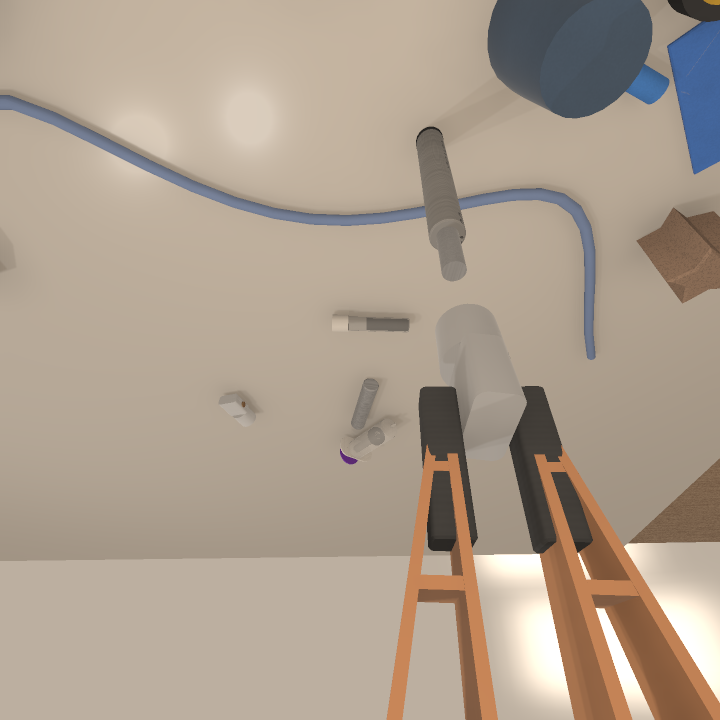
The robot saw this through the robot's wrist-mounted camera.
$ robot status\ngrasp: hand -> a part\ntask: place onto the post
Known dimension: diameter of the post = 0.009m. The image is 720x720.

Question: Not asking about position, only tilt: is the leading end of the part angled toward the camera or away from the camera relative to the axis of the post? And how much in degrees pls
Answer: 14° away
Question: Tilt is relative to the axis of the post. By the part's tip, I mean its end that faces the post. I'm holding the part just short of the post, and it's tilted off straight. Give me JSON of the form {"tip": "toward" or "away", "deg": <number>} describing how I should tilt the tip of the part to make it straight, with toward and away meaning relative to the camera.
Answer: {"tip": "toward", "deg": 14}
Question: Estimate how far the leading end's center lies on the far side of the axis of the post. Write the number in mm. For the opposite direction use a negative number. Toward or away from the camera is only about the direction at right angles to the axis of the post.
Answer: -0.1
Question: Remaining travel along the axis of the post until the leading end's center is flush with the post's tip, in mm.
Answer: 29.8 mm
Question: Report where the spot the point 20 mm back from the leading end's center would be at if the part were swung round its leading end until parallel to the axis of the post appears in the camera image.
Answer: (475, 381)
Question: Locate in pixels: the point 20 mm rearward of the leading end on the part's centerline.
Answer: (475, 368)
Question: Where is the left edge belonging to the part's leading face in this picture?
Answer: (435, 336)
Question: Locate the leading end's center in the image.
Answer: (465, 330)
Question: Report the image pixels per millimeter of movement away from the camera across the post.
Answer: 2.2
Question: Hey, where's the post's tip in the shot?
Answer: (454, 271)
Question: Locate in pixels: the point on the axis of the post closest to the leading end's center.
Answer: (465, 330)
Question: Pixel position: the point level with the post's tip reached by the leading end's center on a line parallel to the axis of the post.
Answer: (454, 271)
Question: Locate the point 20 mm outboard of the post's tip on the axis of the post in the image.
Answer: (461, 309)
